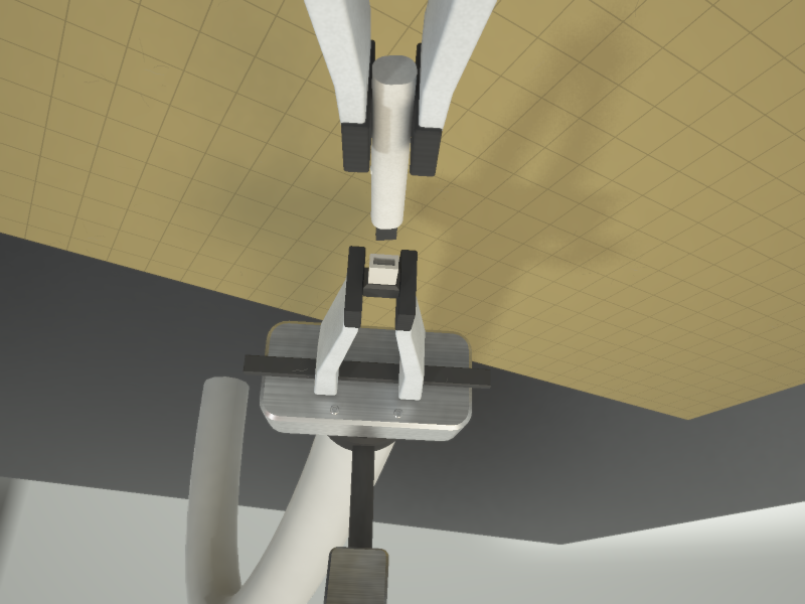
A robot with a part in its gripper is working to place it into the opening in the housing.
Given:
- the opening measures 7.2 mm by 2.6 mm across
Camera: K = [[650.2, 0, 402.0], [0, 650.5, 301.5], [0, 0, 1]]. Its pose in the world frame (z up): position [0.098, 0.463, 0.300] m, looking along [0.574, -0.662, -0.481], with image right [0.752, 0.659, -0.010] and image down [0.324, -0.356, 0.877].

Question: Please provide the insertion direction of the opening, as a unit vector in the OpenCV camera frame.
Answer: [-0.08, 0.36, 0.93]
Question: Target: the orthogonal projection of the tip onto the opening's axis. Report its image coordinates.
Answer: (385, 248)
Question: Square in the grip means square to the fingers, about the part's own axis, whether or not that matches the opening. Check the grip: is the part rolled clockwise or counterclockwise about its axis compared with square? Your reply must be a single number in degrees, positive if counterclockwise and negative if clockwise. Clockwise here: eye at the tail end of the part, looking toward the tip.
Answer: 7
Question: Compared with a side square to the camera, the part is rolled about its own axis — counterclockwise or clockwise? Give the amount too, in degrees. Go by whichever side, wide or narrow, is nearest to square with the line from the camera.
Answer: Counterclockwise, 7 deg
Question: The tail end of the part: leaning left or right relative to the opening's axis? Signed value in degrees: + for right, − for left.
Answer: -2
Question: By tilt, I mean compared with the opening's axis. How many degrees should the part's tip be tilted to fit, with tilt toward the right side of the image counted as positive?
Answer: -2°
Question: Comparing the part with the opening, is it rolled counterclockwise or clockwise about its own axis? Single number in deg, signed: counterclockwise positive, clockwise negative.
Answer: 7
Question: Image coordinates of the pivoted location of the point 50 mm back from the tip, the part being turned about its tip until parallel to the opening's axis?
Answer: (397, 147)
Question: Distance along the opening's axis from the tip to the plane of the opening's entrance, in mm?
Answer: 10.1 mm
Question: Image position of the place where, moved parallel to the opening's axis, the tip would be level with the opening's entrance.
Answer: (384, 251)
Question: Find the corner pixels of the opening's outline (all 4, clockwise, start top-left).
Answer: (373, 257), (395, 258), (394, 265), (373, 264)
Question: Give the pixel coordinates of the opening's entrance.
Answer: (384, 261)
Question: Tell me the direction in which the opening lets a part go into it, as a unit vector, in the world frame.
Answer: [0.59, -0.80, -0.13]
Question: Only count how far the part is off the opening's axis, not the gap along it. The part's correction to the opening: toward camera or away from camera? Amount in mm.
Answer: Toward camera, 3.8 mm.
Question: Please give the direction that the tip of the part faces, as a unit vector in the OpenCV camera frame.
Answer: [-0.05, 0.39, 0.92]
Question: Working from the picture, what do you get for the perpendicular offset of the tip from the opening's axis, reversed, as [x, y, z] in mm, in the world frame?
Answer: [0.4, -0.3, 3.7]
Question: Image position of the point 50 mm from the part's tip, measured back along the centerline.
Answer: (390, 140)
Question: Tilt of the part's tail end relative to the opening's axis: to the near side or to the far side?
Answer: Far side
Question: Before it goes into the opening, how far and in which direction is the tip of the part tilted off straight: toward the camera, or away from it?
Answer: 2° toward the camera
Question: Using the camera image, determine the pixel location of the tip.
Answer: (385, 237)
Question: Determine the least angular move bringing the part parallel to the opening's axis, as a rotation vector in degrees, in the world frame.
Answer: [2, 2, -2]
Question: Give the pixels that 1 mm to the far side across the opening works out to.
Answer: 2.7
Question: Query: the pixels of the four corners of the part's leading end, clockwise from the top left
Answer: (375, 235), (395, 234), (396, 239), (376, 240)
